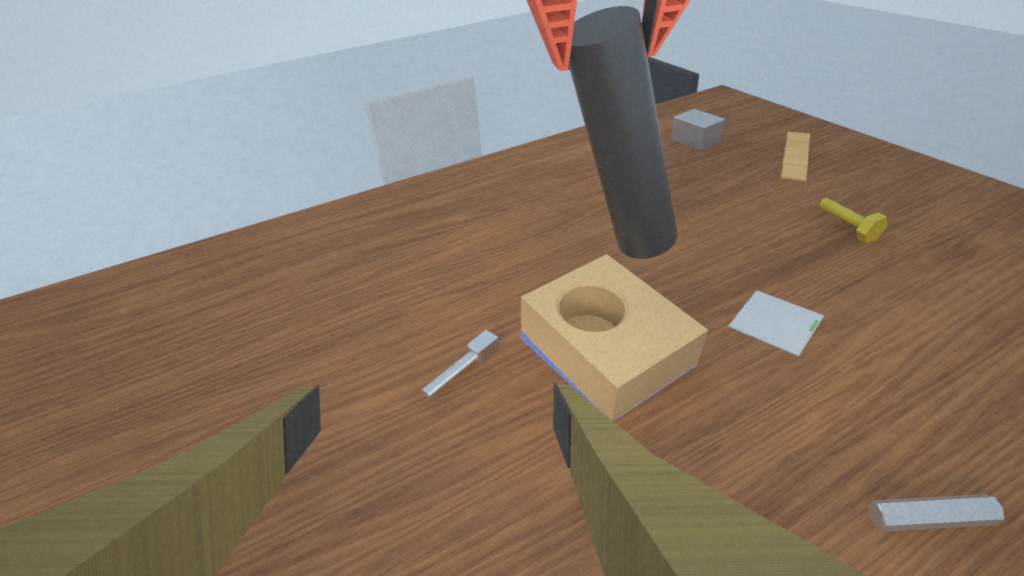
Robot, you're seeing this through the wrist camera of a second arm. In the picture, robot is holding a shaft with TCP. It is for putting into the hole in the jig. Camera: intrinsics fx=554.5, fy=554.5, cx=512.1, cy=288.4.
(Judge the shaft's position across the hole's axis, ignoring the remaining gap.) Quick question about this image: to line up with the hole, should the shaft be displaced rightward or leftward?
It should be displaced leftward.

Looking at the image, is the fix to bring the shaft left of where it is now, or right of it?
The fix is to bring it left.

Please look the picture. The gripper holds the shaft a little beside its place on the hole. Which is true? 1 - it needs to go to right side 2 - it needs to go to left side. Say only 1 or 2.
2

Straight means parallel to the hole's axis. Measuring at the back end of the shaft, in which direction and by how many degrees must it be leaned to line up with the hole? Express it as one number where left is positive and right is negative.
-17°

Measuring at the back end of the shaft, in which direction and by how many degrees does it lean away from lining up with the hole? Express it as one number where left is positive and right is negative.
+17°

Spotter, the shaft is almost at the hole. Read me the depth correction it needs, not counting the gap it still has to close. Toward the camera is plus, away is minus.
+18.2 mm

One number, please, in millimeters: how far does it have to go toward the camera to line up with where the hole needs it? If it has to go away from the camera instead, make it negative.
+18.2 mm

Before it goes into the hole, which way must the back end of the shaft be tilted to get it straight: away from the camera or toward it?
The back end must be tilted 7° away from the camera.

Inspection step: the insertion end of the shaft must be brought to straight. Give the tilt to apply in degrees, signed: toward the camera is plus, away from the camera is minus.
7°
